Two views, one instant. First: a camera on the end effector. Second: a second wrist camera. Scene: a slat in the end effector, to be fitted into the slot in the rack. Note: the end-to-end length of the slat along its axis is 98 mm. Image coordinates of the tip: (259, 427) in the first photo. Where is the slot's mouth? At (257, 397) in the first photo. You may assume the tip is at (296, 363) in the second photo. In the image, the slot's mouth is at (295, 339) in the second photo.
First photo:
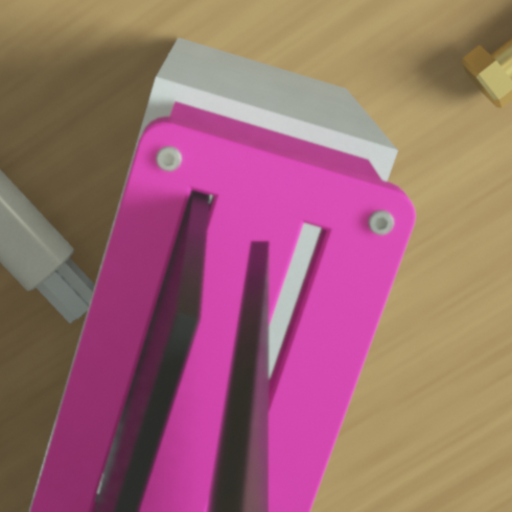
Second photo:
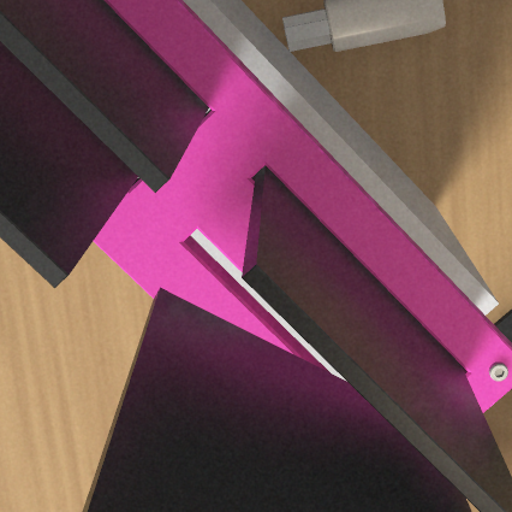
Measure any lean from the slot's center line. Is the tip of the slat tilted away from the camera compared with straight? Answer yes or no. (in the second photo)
yes
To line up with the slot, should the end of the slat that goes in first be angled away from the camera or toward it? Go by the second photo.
toward
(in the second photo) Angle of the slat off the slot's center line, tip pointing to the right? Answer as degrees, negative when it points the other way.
-2
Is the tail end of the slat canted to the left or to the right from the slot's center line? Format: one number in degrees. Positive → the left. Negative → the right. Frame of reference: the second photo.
-2
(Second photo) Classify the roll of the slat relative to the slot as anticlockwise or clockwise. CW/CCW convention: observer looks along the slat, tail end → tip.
anticlockwise
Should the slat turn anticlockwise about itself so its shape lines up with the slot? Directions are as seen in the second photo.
no
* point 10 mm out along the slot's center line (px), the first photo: (259, 423)
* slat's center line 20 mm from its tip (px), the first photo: (255, 486)
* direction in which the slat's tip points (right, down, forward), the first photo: [0.10, -0.22, 0.97]
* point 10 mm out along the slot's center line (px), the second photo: (296, 359)
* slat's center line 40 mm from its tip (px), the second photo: (310, 466)
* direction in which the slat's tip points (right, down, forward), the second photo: [-0.08, -0.15, 0.99]
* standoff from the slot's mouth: 11.5 mm
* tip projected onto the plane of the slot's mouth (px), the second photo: (295, 339)
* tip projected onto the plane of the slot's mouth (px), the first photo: (257, 397)
